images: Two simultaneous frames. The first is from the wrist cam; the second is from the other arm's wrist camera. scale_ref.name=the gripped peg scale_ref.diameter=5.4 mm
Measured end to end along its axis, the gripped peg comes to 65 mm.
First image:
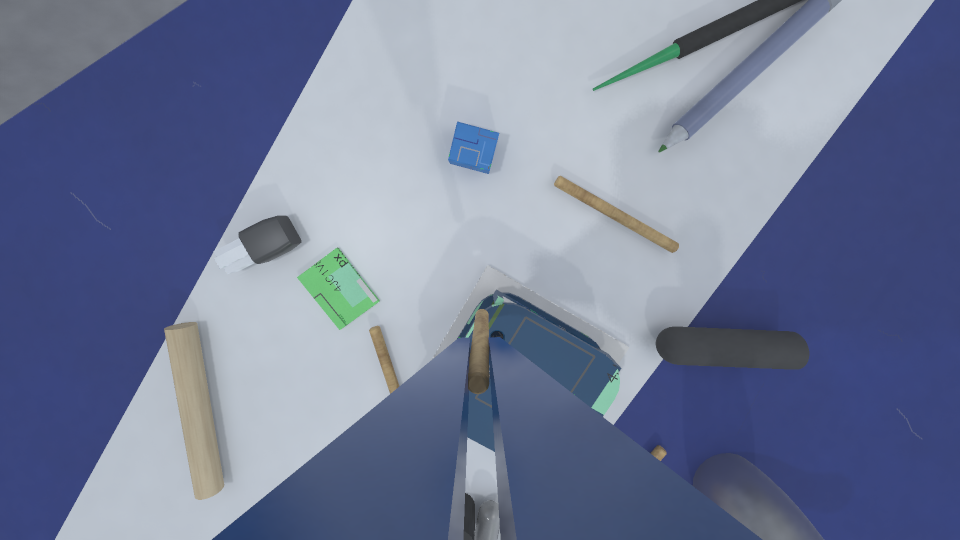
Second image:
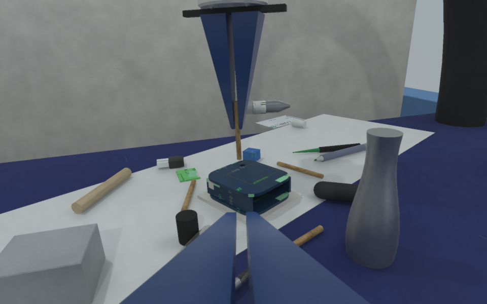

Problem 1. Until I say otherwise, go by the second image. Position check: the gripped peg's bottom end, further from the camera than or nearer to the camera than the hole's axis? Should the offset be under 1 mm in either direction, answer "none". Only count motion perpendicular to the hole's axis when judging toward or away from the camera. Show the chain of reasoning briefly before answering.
The second image: tip at (239, 159), hole at (242, 164)
The first image: tip at (482, 315), hole at (497, 337)
Let g be the gap along the axis, d the offset away from the second image's camera, and s the offset to the right in the second image
s ≈ -3.0 mm
In the second image it looks 6.3 mm out along the axis: 0.92 g + 0.39 d = 6.3
In the first image it looks -9.8 mm out along the axis: 0.34 g - 0.93 d - 0.15 s = -9.8
Solving: g = 1.9 mm, d = 11.7 mm
Answer: Further
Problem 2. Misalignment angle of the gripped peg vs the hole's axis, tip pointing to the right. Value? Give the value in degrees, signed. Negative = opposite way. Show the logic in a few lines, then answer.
Tip at (239, 159)
50 mm back along its center line: (236, 114)
If it were straight, that would be at (237, 115)
The difference has a component of 0.5 px to the left
At about 0.95 px/mm, that's 0.5 / 0.95 = 0.5 mm
Its rear end leans asin(0.5 / 50) = 1° that way, so its tip points to the right
Answer: 1
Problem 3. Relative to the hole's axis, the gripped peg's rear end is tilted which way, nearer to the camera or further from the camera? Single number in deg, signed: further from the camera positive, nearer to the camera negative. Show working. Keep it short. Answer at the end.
If it were straight, the gripped peg would be seen about 68° from end-on
It's seen about 71° from end-on
Its rear end leans 71 - 68 = 3° further from the camera, so its tip points nearer to the camera
Answer: 3
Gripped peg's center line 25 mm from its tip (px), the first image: (480, 333)
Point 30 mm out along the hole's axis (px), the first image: (501, 368)
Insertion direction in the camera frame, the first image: [-0.01, -0.14, 0.99]
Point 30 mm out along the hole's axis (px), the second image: (241, 138)
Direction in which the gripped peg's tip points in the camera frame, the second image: [0.05, 0.95, 0.31]
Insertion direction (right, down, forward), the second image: [0.04, 0.94, 0.35]
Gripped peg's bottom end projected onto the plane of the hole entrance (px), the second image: (239, 160)
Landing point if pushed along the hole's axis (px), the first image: (482, 313)
